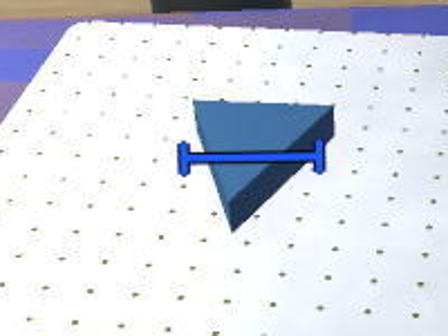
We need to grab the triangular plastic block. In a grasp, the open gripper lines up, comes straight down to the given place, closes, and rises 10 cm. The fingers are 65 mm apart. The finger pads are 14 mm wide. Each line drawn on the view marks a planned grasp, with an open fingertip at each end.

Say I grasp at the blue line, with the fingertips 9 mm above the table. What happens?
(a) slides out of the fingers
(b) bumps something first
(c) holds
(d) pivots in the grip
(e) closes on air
c
